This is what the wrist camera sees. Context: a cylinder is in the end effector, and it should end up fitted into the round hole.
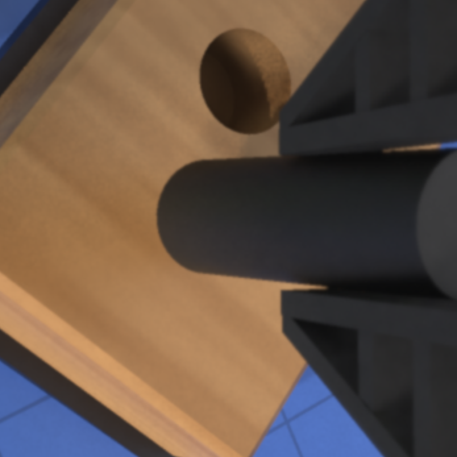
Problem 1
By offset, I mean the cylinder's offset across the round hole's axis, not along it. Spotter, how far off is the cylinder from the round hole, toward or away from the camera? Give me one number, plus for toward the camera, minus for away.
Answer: +12.2 mm
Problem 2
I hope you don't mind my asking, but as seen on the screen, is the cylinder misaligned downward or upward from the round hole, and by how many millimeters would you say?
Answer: Downward, 13.1 mm
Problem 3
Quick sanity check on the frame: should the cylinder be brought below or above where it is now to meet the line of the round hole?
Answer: Above
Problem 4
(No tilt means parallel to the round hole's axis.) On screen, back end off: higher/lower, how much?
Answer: Lower, 3°
